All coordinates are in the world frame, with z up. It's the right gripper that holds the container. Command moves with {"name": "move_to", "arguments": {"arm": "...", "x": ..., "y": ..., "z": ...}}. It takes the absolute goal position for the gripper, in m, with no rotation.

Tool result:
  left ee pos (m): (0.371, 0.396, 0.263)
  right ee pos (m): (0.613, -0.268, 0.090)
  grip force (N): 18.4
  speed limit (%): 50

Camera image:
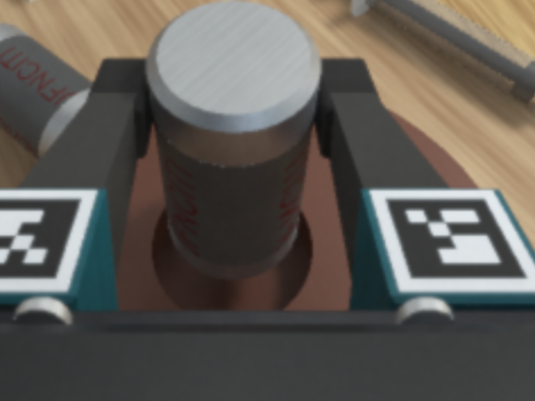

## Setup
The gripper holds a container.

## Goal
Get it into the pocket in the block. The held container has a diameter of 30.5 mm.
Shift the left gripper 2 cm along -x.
{"name": "move_to", "arguments": {"arm": "left", "x": 0.351, "y": 0.396, "z": 0.263}}
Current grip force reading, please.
18.4 N
